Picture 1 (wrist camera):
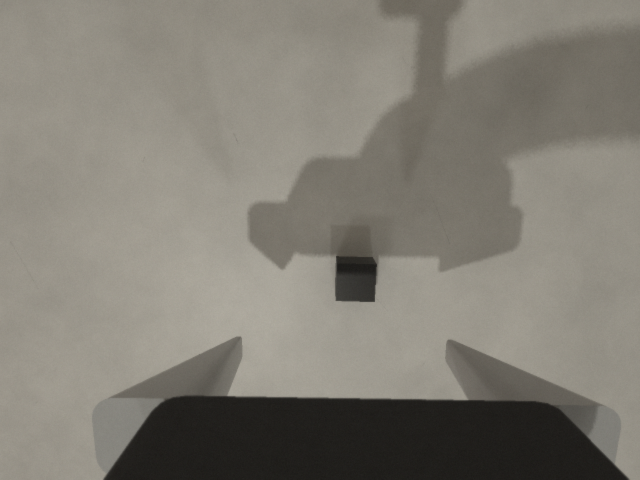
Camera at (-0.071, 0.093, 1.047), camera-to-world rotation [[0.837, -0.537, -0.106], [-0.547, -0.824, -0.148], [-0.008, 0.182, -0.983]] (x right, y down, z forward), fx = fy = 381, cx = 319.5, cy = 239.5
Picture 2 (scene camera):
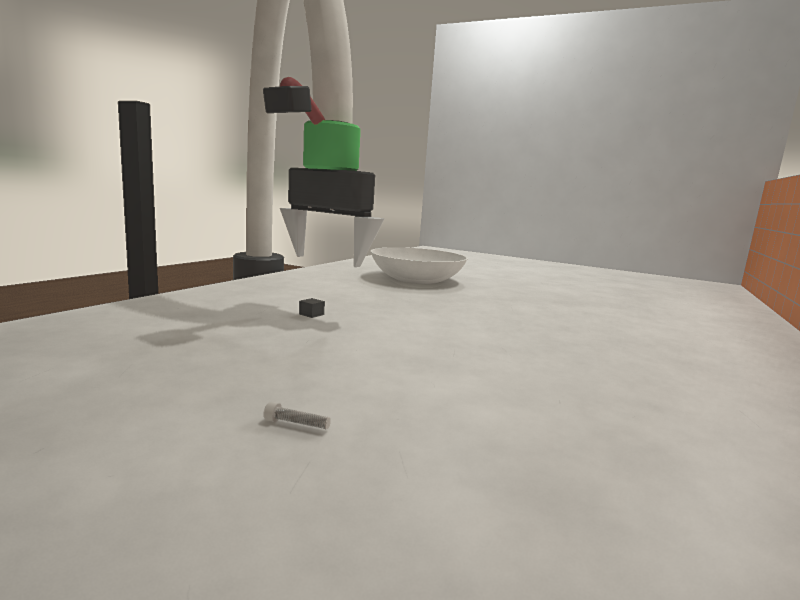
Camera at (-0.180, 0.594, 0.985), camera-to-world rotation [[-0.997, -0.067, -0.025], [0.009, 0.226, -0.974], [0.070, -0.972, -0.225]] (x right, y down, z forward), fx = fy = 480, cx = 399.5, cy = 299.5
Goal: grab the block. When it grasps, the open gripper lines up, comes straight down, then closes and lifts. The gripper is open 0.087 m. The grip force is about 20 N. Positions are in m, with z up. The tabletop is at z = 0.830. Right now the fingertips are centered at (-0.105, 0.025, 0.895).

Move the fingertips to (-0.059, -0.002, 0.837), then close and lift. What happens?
A finger hits the block on the way in.
